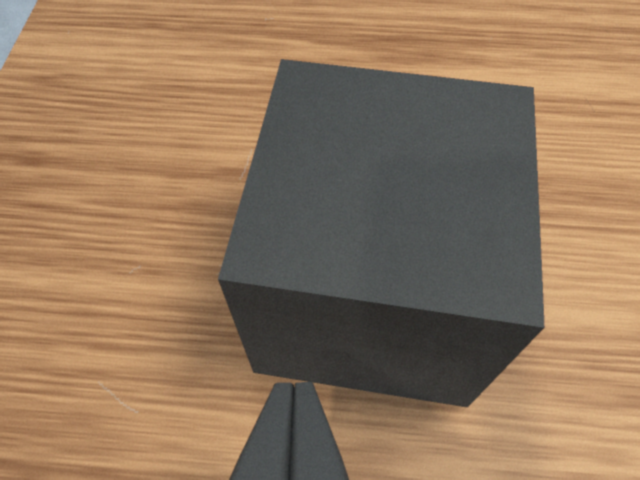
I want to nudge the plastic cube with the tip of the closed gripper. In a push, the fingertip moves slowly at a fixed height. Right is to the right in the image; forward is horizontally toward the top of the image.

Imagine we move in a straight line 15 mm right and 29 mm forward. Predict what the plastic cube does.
It slides along with almost no turn.

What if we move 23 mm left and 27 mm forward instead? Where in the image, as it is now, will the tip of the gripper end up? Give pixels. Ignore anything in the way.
[192, 280]
